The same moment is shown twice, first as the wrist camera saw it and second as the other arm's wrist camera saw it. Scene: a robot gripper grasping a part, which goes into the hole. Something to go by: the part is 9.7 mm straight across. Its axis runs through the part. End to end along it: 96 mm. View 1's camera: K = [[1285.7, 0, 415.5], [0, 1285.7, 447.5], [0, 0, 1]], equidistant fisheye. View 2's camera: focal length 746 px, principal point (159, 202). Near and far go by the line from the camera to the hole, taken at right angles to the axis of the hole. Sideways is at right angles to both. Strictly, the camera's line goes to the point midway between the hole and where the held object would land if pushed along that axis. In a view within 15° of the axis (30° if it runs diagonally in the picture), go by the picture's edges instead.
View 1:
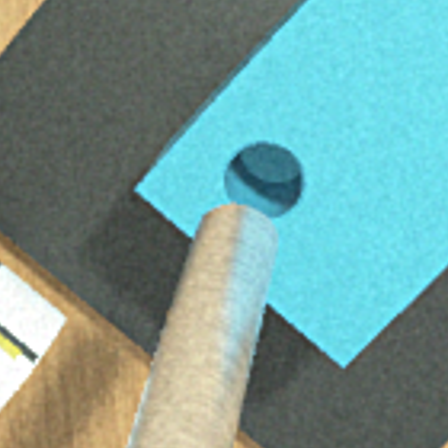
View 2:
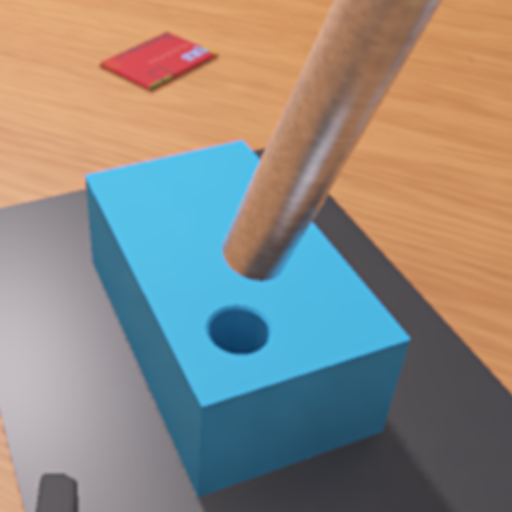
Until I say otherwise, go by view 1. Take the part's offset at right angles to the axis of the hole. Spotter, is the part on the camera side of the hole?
No
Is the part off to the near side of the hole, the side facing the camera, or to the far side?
far
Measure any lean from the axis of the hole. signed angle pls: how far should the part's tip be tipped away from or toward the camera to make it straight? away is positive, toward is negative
+17°
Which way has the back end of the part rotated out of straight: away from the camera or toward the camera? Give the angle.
Away from the camera, 17°
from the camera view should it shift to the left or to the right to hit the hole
to the right
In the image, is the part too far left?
Yes
